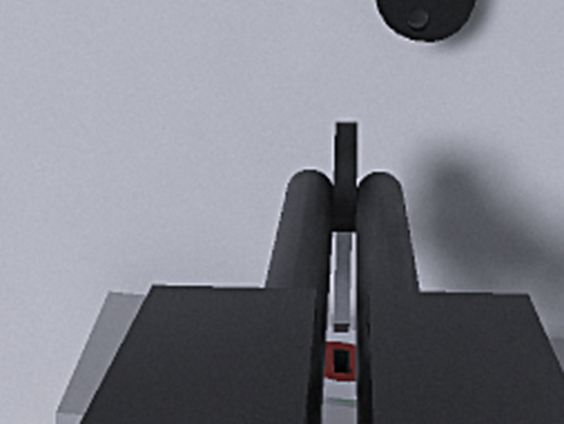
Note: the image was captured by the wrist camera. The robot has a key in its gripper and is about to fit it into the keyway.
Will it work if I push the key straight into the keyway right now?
No. Tilt the key's tail end 7 deg to the right and 3 deg toward the viewer, pivoting on its tip. Turn it 3 deg anticlockwise, as seen from its tail end. Shift the key 1.0 mm to the right and 1.2 mm away from the viewer. Then guide it straight in.
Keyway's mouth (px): x=341, y=361
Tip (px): x=341, y=329
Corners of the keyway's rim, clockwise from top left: x=333, y=348, x=349, y=350, x=350, y=374, x=334, y=372
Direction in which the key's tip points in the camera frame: [-0.05, 0.94, 0.35]
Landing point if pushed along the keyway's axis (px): x=336, y=363
